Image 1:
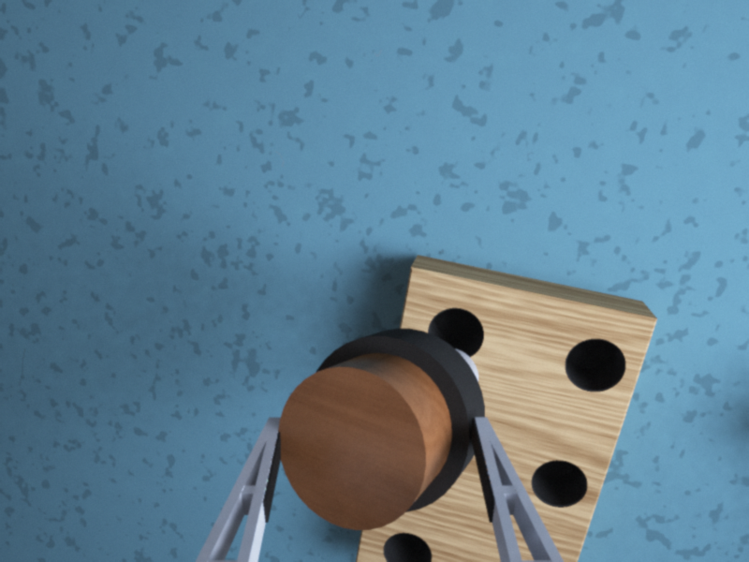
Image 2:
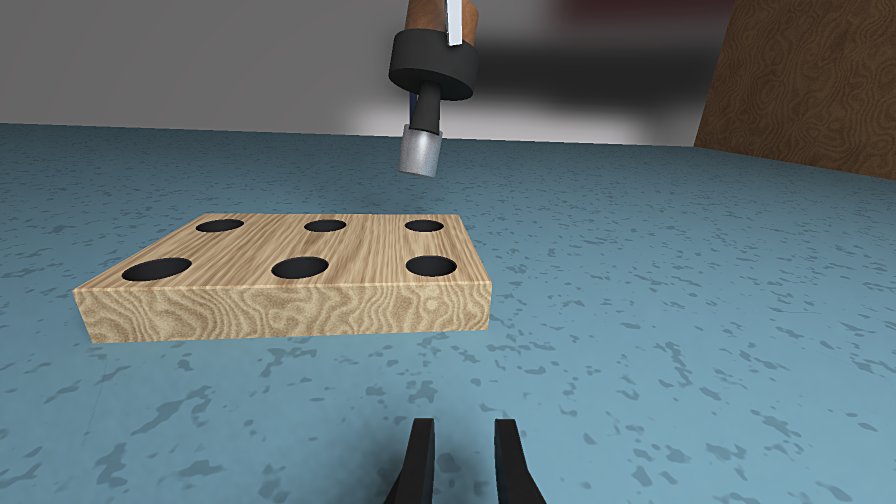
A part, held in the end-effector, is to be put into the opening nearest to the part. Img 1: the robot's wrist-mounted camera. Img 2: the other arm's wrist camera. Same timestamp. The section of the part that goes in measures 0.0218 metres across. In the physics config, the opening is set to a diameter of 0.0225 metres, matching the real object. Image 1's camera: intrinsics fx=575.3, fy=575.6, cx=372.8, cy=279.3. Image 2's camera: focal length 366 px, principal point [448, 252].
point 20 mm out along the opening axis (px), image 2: [424, 193]
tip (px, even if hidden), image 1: [450, 376]
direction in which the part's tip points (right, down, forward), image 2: [-0.18, 0.98, 0.12]

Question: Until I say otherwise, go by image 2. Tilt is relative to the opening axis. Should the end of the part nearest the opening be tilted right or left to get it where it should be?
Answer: right
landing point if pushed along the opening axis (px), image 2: [415, 226]
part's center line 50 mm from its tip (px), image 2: [431, 84]
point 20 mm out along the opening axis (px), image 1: [452, 352]

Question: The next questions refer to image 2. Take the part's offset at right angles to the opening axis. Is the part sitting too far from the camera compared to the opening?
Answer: No

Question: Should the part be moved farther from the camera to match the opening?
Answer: Yes
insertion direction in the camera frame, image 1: [0.19, -0.26, 0.95]

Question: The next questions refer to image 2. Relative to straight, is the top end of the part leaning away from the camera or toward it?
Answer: It leans 14.8 degrees away from the camera.

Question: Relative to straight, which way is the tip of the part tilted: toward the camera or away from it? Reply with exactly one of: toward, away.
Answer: toward
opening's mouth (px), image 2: [424, 225]
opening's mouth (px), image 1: [455, 334]

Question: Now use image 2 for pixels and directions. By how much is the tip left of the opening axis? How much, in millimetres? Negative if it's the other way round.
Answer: 5.2

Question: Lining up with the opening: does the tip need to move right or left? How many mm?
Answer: right, 5.2 mm
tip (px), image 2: [416, 174]
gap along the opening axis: 30.7 mm
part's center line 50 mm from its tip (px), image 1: [404, 408]
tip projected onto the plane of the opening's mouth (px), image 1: [455, 346]
